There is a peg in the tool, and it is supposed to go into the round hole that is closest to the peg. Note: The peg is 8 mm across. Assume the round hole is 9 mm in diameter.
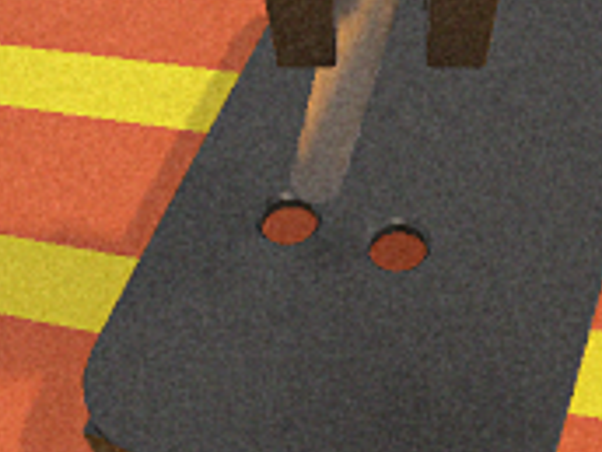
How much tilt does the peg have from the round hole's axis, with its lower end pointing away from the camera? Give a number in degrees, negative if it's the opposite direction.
8.3

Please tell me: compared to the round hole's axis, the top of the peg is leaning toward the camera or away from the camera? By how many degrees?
Toward, 8.3°

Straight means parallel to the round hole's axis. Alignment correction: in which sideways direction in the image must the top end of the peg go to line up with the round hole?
Left

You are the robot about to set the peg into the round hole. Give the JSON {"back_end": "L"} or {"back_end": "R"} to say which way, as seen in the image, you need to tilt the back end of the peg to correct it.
{"back_end": "L"}

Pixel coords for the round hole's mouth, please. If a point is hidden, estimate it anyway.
(288, 217)

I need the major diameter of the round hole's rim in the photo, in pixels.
56 px

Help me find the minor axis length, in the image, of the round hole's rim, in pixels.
44 px

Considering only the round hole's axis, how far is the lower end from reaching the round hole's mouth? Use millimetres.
8 mm

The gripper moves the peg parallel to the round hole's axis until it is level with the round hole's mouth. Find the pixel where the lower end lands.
(319, 214)
